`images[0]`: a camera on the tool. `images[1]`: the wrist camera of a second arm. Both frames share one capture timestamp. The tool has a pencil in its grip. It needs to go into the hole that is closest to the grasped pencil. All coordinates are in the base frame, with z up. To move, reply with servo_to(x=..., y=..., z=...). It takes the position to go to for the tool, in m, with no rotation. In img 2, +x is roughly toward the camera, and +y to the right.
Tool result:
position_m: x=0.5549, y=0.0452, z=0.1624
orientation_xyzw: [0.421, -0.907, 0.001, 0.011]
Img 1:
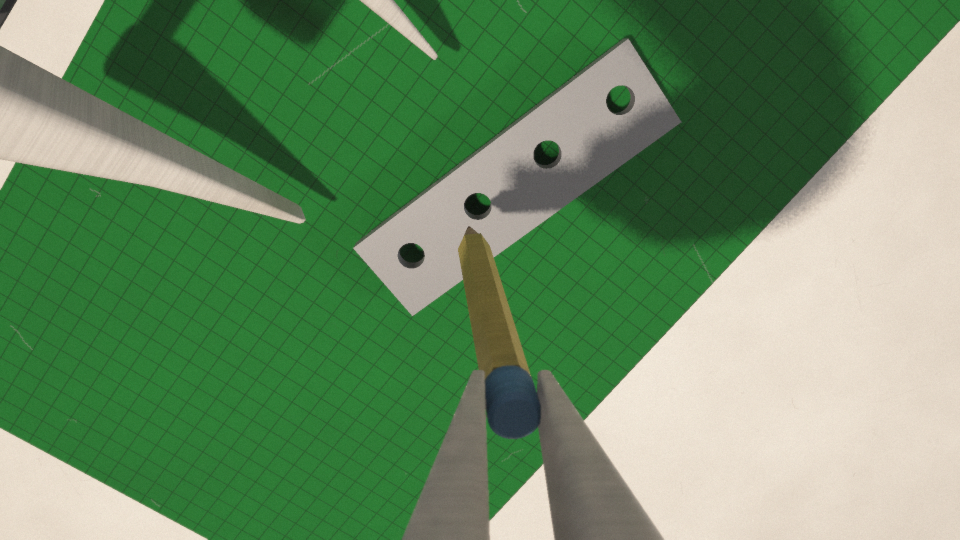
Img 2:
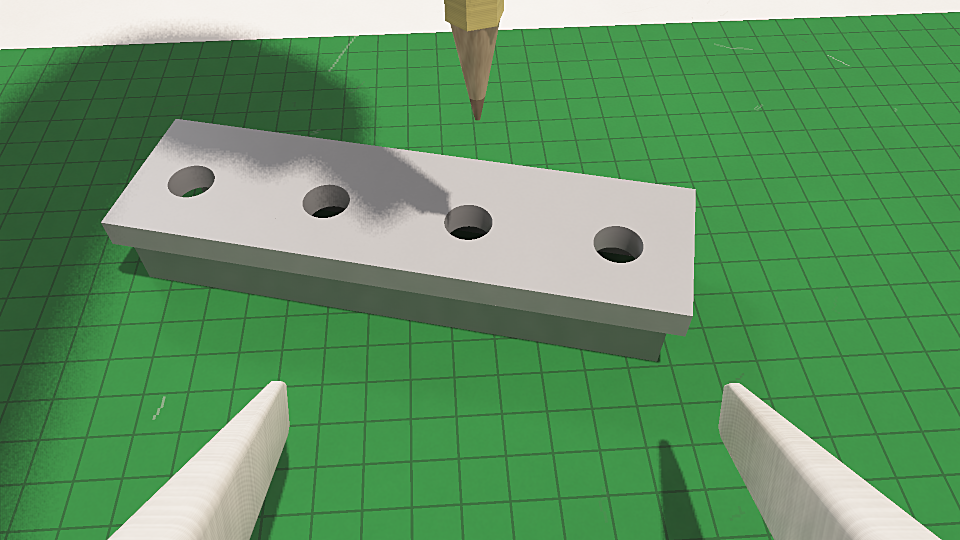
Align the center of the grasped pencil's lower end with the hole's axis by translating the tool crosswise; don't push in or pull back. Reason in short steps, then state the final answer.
Now at x=0.5549, y=0.0452, z=0.1624
Move by x=-0.0030, y=-0.0026, z=0.0000
x: 0.5549 - 0.0030 = 0.5519
y: 0.0452 - 0.0026 = 0.0426
z: 0.1624 + 0.0000 = 0.1624
Answer: servo_to(x=0.5519, y=0.0426, z=0.1624)
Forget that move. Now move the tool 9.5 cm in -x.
servo_to(x=0.4599, y=0.0452, z=0.1624)
